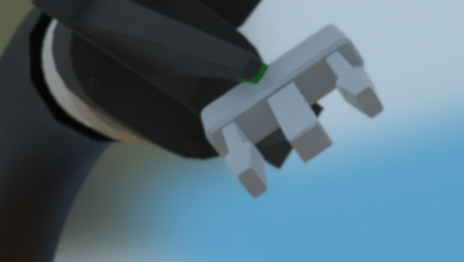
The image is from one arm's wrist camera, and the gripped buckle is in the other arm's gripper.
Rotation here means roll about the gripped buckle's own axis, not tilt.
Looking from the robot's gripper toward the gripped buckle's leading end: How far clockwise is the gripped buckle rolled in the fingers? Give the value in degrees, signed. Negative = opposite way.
-18
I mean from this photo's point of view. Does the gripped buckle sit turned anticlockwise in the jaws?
No
